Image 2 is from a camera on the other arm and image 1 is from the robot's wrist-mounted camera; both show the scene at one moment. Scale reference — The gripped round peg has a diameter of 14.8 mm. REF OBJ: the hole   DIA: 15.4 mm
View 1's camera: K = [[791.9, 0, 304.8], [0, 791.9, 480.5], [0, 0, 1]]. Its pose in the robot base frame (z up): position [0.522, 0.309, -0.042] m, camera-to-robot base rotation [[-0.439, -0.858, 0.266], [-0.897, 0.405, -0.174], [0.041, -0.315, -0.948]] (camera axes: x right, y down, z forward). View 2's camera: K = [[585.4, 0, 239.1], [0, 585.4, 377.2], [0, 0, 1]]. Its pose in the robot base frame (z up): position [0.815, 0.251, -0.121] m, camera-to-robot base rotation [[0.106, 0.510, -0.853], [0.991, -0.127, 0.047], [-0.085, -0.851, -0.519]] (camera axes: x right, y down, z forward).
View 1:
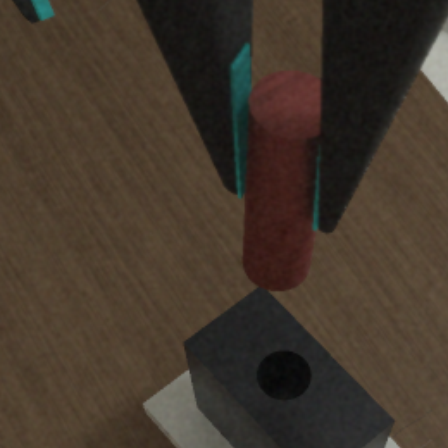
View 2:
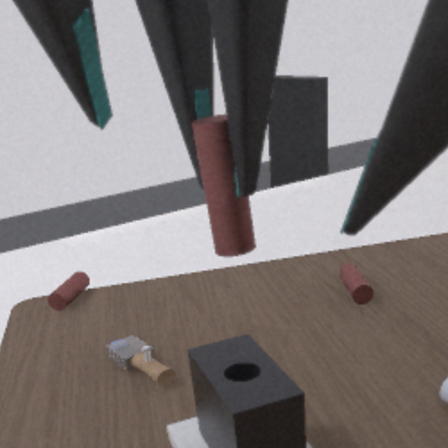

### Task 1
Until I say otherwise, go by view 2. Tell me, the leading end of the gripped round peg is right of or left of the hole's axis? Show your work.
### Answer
Bottom at (235, 249), hole at (242, 371)
Gap along the axis ≈ 52.7 mm
Pushed straight in, it lands at (247, 374)
Its miss has a component of 4.5 px right
Scale that way ≈ 2.45 px/mm
Offset = 4.5 / 2.45 = 1.8 mm
Final answer: Right
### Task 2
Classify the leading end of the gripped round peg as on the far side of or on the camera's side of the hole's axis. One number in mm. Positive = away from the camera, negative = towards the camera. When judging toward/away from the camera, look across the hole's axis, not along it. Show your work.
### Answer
View 2: bottom at (235, 249), hole at (242, 371)
View 1: bottom at (276, 262), hole at (284, 375)
Let g be the gap along the axis, d the offset away from view 2's camera, and s the offset to the right in view 2
s ≈ 1.8 mm
In view 2 it looks 44.2 mm out along the axis: 0.86 g + 0.51 d = 44.2
In view 1 it looks 24.3 mm out along the axis: 0.44 g - 0.82 d - 0.36 s = 24.3
Solving: g = 52.7 mm, d = -2.2 mm
Final answer: -2.2
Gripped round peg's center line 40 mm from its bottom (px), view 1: (291, 121)
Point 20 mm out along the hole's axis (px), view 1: (285, 340)
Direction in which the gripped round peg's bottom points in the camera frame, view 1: [-0.10, 0.35, 0.93]
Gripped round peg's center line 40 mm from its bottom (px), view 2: (216, 131)
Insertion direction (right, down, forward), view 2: [0.08, 0.85, 0.52]
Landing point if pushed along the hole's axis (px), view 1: (275, 370)
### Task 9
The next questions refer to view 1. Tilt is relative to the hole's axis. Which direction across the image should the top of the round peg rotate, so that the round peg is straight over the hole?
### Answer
Left
